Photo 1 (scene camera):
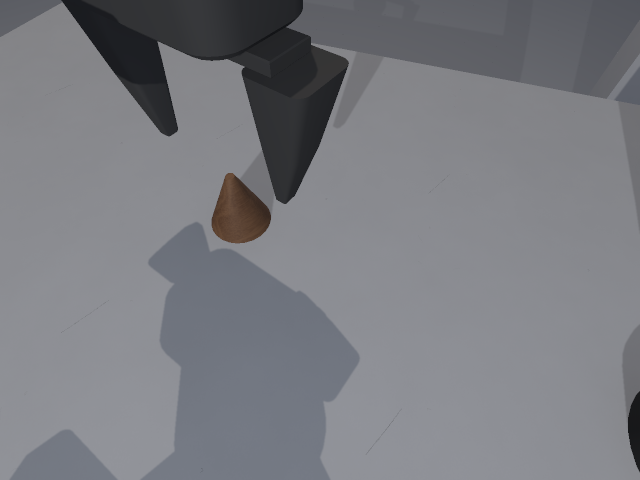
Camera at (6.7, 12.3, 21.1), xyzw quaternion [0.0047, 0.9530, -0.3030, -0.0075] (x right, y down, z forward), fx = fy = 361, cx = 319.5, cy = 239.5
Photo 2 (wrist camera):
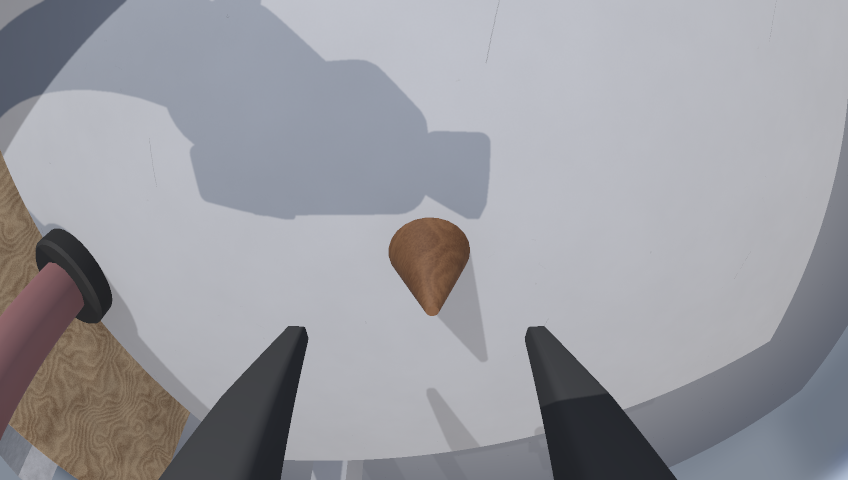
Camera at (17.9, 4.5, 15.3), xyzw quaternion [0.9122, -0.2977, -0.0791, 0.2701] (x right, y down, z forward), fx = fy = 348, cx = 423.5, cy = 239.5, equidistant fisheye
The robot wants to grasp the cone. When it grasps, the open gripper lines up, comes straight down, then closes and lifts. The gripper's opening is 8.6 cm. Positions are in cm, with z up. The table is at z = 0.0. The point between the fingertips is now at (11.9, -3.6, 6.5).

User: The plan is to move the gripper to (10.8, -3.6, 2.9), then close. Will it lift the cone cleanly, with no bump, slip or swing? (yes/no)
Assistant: yes
